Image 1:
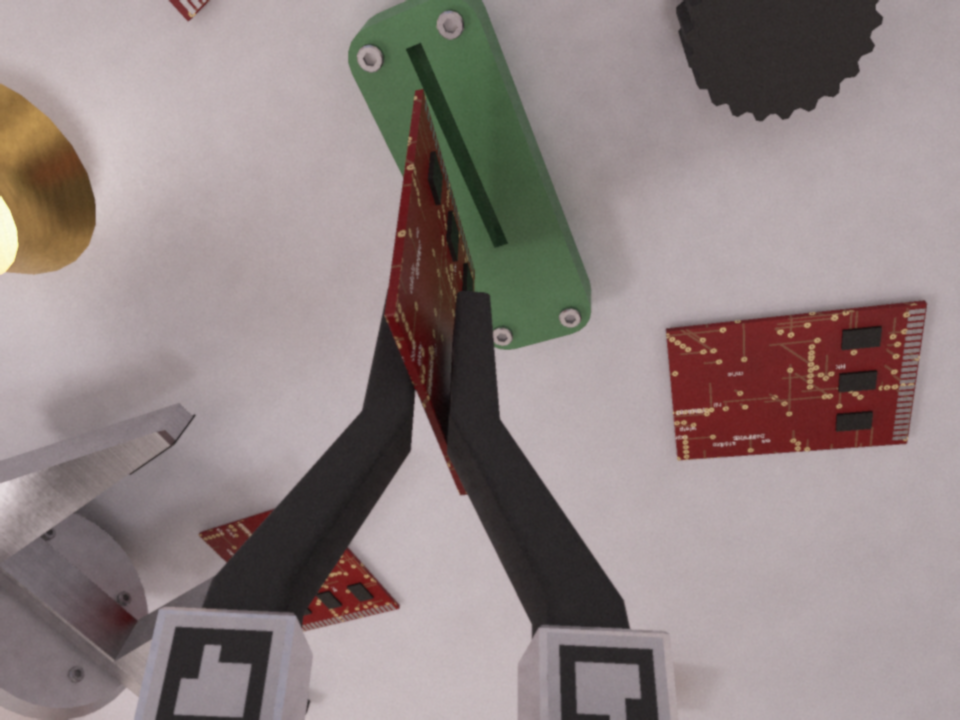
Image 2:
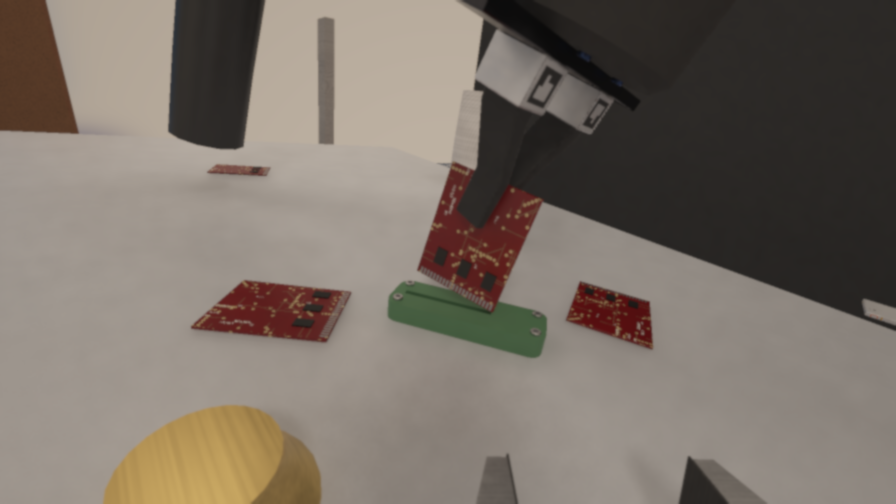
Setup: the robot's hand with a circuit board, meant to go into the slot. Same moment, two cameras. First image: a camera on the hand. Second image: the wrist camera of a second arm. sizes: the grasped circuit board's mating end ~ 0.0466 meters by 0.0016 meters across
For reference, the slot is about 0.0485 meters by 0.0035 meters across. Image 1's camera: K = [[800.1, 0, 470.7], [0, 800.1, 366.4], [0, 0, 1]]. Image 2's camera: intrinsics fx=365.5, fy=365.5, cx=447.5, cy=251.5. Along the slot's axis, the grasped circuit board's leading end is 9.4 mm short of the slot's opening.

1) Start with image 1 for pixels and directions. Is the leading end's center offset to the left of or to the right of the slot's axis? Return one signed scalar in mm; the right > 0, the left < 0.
-0.3
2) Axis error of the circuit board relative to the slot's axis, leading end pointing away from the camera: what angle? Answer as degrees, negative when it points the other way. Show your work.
If it were straight, the circuit board would be seen about 27° from end-on
It's seen about 36° from end-on
Its tail end leans 36 - 27 = 9° further from the camera, so its leading end points nearer to the camera
Answer: -9
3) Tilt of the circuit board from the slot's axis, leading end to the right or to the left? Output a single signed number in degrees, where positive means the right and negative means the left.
-8
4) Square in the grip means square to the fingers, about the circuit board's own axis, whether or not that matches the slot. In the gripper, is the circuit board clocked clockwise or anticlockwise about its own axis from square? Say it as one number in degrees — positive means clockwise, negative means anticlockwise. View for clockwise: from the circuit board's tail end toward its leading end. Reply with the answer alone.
-17
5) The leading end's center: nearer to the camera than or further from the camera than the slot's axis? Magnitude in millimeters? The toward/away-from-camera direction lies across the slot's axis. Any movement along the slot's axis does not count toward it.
4.3 mm further
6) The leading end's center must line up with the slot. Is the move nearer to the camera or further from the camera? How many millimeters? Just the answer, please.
4.3 mm nearer
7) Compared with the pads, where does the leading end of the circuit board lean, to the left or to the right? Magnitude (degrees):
0°
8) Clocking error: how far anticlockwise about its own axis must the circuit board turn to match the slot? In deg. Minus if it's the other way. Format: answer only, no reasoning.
11
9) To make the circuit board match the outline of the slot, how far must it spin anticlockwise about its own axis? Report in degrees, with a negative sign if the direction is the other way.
11
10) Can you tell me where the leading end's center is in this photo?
x=448, y=188
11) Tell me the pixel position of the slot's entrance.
x=460, y=153
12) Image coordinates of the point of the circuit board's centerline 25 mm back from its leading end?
x=442, y=266
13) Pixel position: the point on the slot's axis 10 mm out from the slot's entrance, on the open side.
x=454, y=172
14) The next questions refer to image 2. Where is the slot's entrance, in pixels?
x=447, y=302
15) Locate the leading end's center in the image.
x=453, y=290
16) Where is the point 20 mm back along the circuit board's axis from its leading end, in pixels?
x=466, y=257
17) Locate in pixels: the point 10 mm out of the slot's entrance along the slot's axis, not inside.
x=449, y=285
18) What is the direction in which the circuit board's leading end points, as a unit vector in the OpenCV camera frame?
[-0.31, 0.86, 0.40]
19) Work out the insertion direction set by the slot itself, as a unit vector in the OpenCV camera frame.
[-0.12, 0.92, 0.38]
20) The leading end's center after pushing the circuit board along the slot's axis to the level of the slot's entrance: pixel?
x=451, y=306
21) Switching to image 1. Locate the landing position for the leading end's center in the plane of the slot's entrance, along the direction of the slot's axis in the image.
x=453, y=170
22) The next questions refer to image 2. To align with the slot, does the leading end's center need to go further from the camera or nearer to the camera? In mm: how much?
3.5 mm further
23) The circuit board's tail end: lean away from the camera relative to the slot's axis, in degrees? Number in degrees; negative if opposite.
-1
